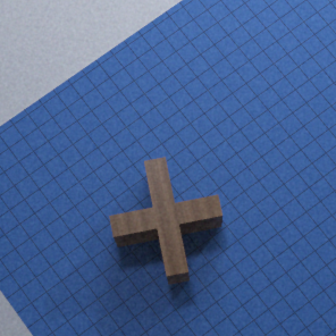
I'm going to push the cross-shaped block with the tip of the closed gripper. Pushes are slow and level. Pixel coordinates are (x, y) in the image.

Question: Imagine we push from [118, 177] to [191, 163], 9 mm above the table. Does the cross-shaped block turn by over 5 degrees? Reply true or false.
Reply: true
